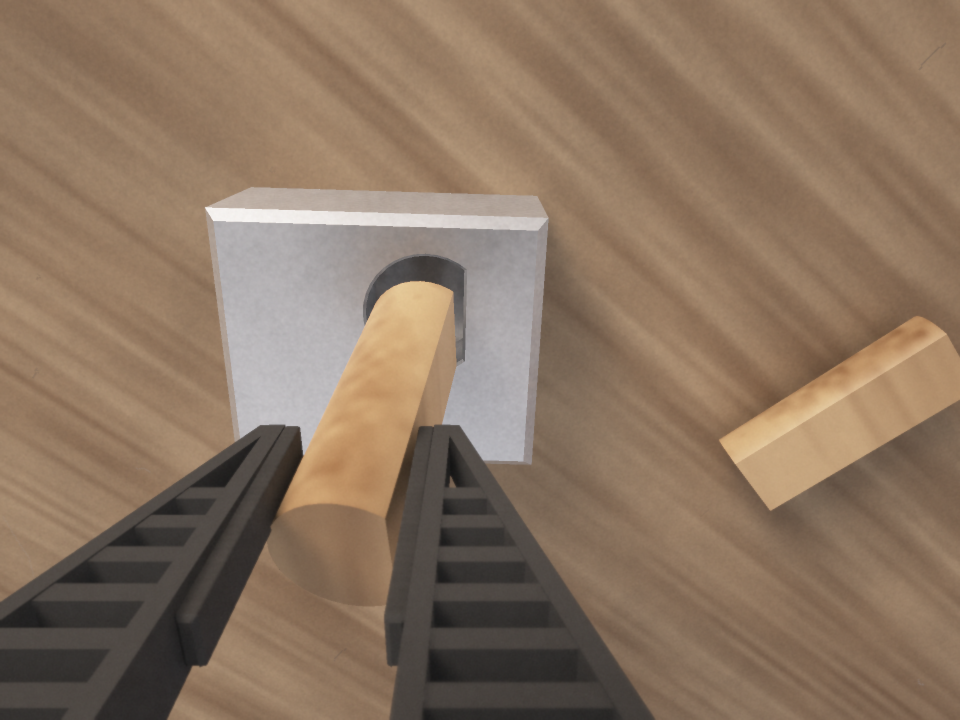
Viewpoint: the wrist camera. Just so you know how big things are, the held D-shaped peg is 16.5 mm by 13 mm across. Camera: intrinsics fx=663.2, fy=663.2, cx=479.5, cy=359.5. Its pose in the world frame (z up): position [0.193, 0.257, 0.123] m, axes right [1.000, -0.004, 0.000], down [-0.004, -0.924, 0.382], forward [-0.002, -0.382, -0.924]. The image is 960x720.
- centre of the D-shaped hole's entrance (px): (425, 315)
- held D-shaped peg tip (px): (424, 328)
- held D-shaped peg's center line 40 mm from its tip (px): (352, 540)
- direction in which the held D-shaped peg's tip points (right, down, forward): [0.12, -0.59, 0.80]
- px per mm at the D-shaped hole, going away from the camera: 6.0
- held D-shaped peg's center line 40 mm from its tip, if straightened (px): (392, 468)
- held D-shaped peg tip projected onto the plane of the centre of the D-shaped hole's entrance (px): (426, 321)

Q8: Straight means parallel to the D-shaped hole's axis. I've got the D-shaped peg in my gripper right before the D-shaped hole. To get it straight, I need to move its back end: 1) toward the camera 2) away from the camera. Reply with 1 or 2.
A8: 1

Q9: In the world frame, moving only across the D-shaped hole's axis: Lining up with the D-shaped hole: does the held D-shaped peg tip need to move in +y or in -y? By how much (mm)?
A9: +y, 1 mm

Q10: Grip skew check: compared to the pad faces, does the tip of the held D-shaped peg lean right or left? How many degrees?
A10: right, 7°

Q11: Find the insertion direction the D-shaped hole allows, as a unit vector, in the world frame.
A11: [0.00, 0.00, -1.00]

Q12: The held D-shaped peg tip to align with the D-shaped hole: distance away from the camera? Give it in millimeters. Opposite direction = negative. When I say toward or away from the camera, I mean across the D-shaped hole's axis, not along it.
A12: -1

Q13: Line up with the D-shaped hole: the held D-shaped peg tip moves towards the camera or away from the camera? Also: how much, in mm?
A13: towards, 1 mm

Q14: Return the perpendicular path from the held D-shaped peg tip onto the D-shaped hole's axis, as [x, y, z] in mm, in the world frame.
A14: [0.0, 1.0, 0.0]

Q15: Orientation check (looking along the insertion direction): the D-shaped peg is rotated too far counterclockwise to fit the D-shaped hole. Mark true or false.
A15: True

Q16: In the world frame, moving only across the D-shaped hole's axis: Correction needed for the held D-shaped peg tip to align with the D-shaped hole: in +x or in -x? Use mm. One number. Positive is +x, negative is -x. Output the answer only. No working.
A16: 0
